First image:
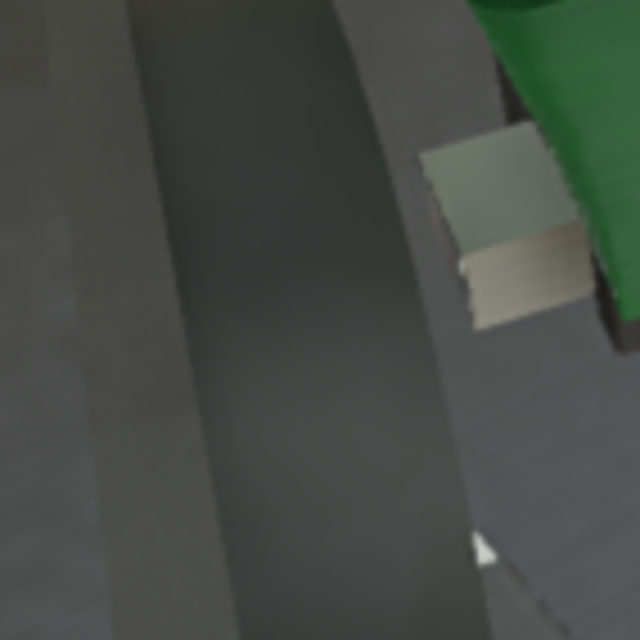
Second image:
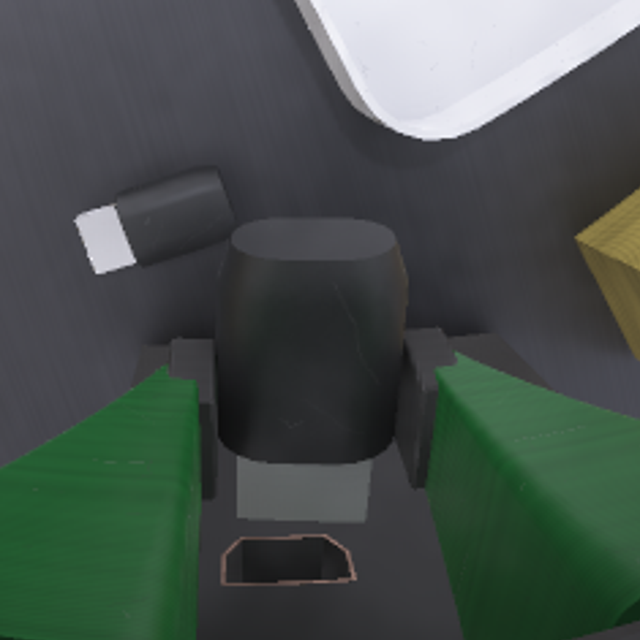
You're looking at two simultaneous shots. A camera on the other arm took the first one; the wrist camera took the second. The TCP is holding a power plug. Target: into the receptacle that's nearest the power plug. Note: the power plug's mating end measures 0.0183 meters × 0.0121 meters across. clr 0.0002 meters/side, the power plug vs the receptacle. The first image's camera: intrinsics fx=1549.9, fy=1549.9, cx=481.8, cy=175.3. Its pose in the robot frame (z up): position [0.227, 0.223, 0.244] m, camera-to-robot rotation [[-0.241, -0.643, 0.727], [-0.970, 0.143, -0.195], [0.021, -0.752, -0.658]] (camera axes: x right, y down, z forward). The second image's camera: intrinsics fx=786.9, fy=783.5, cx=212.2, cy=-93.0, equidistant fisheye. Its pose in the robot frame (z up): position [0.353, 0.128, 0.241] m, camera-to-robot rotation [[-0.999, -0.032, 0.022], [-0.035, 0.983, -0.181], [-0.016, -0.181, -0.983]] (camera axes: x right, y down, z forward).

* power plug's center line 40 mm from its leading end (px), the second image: (312, 272)
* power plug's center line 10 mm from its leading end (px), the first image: (539, 221)
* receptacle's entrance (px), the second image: (286, 559)
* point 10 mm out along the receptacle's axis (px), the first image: (416, 241)
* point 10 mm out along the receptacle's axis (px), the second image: (288, 511)
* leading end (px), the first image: (447, 249)
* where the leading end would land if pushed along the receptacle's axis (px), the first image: (324, 271)
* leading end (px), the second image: (302, 496)
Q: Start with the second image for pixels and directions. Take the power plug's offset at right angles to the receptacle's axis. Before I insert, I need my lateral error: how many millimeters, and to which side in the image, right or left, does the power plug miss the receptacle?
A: 1.9 mm, right
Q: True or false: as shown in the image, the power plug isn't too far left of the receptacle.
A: True
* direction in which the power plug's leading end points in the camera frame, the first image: [-0.95, 0.29, -0.12]
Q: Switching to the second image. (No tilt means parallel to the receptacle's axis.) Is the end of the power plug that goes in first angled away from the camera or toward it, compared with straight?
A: away
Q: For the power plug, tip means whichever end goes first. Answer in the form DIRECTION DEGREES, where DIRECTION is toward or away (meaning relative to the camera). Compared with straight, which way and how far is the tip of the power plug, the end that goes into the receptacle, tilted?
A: away 9
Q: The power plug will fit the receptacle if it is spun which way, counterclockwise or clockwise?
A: counterclockwise
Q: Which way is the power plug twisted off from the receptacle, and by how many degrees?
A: Clockwise, 7°
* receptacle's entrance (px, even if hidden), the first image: (321, 258)
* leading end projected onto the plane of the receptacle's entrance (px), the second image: (299, 559)
